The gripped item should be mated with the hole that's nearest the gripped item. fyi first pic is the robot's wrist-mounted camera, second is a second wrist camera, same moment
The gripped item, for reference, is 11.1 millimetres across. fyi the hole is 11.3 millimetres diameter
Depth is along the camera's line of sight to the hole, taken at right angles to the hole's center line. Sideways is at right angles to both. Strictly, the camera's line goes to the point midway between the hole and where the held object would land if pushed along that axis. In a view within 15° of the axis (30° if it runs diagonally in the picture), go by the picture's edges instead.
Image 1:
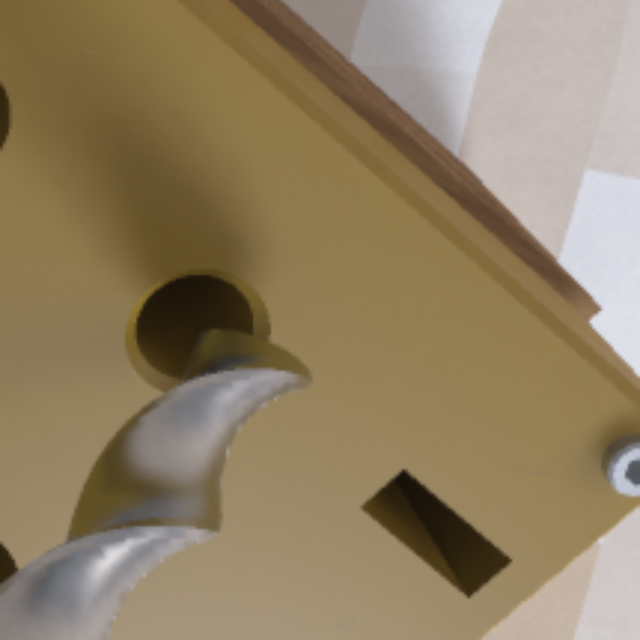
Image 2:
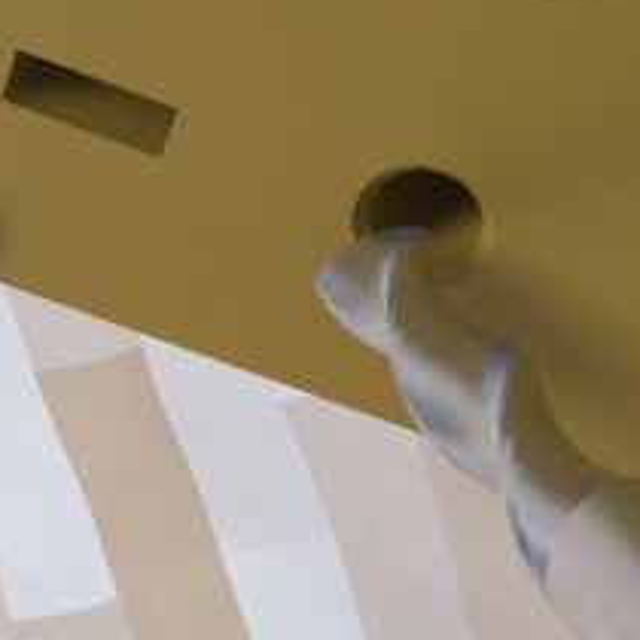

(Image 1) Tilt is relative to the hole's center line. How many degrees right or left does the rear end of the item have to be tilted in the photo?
28° right.
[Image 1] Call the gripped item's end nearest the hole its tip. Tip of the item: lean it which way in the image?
Left
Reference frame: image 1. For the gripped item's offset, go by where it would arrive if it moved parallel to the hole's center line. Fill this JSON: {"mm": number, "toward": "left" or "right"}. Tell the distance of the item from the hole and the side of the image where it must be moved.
{"mm": 3.4, "toward": "left"}
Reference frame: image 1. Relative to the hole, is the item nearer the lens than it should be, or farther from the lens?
Farther
